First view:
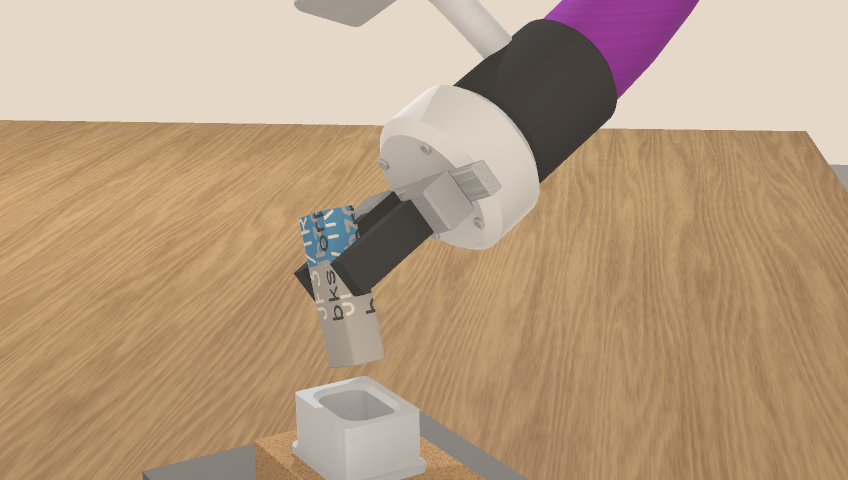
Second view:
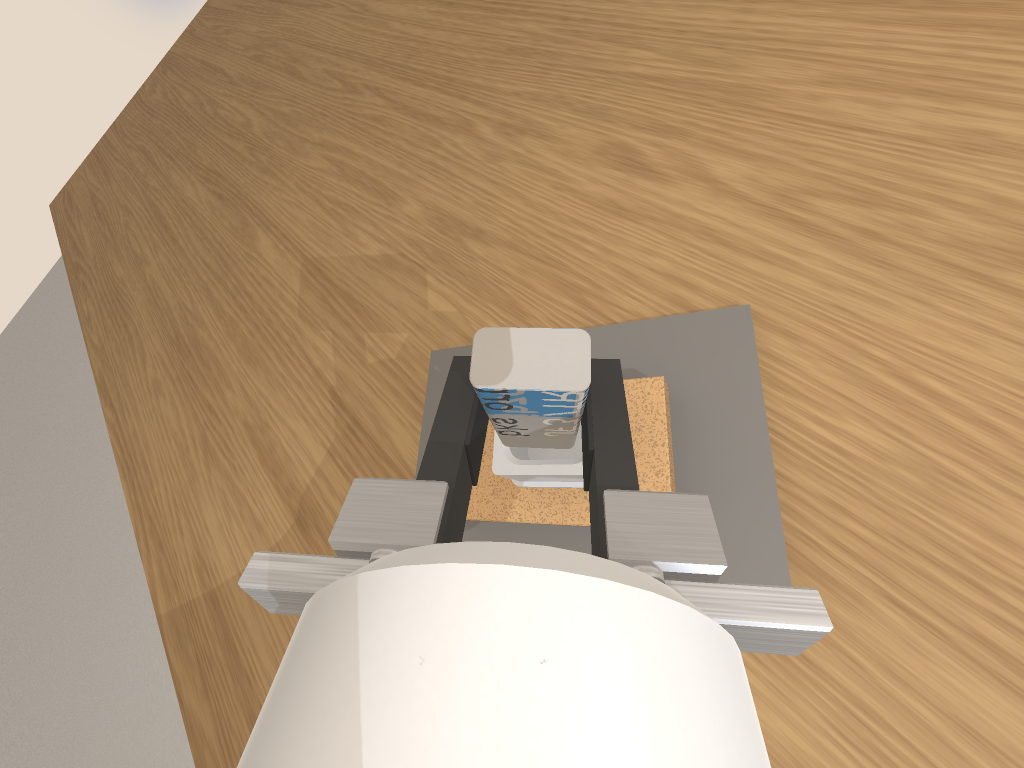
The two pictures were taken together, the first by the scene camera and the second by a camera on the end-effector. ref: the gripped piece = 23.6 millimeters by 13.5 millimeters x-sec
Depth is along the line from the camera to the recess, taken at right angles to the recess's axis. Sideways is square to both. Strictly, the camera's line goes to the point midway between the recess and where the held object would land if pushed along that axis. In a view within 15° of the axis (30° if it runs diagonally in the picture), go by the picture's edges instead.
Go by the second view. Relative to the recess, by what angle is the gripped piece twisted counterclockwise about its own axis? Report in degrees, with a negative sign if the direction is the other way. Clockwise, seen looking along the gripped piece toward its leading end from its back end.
0
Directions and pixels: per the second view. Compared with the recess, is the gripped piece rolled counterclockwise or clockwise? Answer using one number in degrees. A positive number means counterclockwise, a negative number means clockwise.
0
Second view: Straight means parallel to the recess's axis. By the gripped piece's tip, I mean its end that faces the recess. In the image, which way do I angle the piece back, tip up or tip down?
Tip up
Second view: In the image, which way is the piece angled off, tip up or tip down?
Tip down
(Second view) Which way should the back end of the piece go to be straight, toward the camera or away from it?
Away from the camera, by 17°.
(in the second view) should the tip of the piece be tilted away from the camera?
no
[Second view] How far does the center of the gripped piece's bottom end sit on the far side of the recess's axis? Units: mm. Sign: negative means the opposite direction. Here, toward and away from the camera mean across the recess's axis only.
-3
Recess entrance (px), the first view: x=356, y=401
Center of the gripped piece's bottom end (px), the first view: x=357, y=363
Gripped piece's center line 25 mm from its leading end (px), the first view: x=343, y=295
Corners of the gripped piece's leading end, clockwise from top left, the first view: x=327, y=368, x=359, y=360, x=388, y=357, x=355, y=365
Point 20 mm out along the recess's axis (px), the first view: x=354, y=349
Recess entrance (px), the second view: x=546, y=430
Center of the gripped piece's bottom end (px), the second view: x=538, y=427
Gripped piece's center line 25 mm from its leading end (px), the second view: x=535, y=404
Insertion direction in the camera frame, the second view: [0.42, 0.32, 0.85]
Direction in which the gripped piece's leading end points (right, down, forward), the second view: [0.08, 0.35, 0.93]
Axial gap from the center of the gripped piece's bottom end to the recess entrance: 14 mm
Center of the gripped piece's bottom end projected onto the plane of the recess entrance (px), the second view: x=552, y=436
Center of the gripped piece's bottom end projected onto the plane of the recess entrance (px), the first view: x=358, y=397
